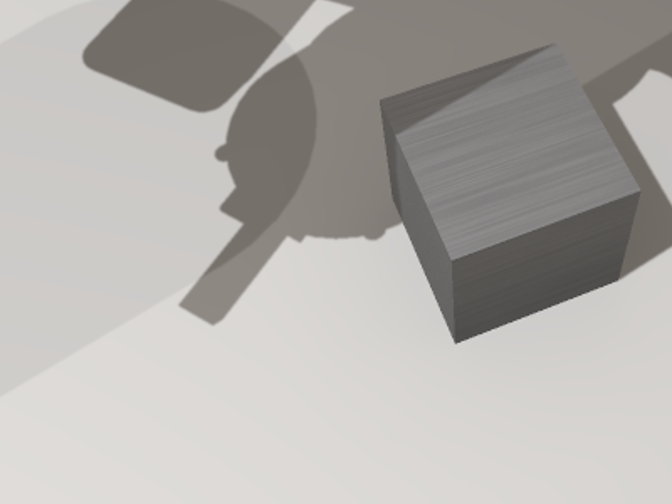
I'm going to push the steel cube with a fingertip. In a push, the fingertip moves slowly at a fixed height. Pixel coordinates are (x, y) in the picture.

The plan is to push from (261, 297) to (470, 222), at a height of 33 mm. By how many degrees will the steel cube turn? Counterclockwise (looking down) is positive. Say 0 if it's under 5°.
17
